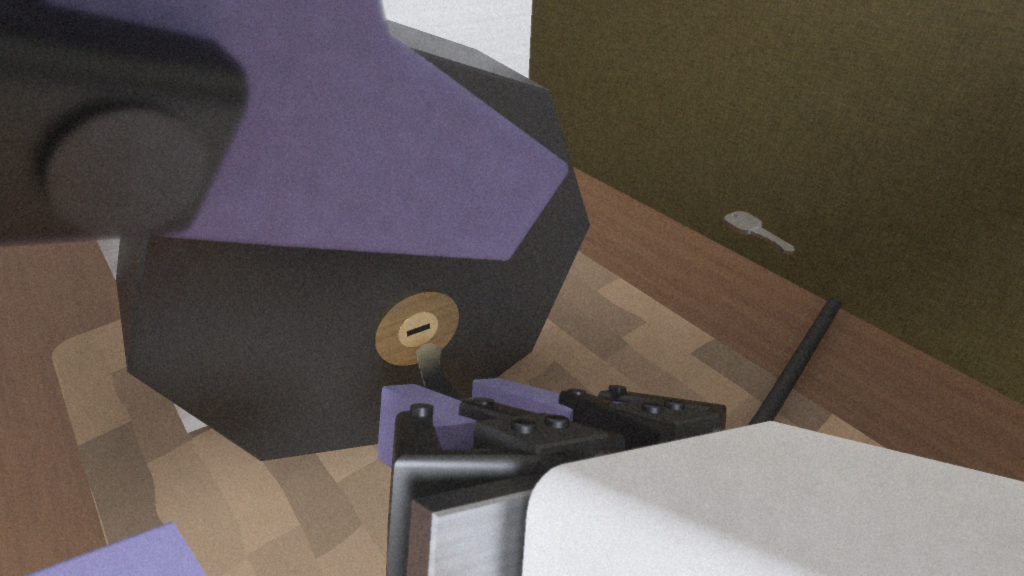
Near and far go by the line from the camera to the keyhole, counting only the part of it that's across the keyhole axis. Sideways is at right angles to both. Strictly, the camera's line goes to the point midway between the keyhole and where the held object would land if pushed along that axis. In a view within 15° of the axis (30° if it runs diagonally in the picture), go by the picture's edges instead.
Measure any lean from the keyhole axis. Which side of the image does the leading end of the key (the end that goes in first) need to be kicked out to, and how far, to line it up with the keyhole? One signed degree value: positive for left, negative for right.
11°
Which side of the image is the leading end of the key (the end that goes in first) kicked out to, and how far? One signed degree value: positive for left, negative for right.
-11°
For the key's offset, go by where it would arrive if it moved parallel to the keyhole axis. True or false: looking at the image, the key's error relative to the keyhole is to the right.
False
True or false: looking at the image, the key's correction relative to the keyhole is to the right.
True
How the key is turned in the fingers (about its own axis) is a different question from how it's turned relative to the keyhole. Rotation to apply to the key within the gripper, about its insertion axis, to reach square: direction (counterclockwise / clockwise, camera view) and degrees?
clockwise, 23°
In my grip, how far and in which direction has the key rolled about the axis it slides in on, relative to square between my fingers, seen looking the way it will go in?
23° counterclockwise
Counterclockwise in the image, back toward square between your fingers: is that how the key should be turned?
No
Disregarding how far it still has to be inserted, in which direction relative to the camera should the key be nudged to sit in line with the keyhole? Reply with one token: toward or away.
away
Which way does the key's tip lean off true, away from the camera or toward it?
Away
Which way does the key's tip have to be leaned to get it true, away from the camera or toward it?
Toward
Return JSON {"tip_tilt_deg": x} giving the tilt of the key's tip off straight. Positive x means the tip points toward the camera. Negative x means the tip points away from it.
{"tip_tilt_deg": -9}
